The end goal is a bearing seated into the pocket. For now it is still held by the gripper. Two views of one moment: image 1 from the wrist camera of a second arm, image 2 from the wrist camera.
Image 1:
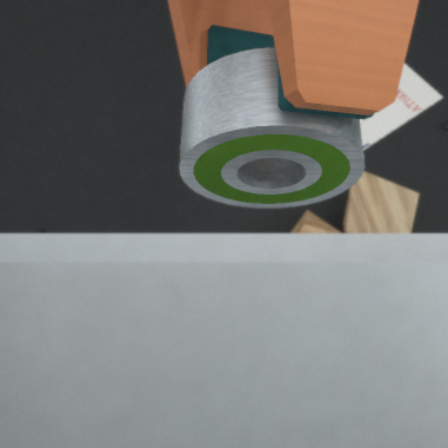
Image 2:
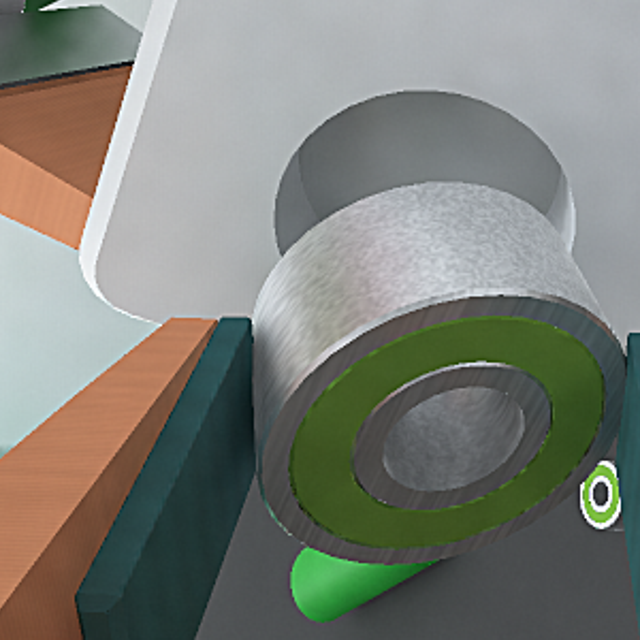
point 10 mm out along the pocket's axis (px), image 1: [257, 168]
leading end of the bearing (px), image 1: [271, 174]
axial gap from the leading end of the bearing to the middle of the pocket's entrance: 9.4 mm
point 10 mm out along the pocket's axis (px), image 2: [419, 300]
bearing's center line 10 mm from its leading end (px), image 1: [269, 113]
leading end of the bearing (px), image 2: [419, 317]

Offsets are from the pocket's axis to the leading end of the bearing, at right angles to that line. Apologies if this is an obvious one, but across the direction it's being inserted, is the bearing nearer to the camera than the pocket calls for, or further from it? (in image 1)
further

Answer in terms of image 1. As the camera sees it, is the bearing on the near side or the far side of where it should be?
the far side
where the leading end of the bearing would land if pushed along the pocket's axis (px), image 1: [271, 242]
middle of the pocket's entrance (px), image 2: [425, 228]
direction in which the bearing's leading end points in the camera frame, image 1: [0.00, 0.91, -0.41]
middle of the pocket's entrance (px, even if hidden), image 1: [257, 242]

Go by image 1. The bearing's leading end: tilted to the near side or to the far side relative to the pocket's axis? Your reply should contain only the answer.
near side

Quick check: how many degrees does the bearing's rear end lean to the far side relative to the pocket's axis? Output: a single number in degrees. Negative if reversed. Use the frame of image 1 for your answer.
16
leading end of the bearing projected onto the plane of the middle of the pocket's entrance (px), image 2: [425, 249]
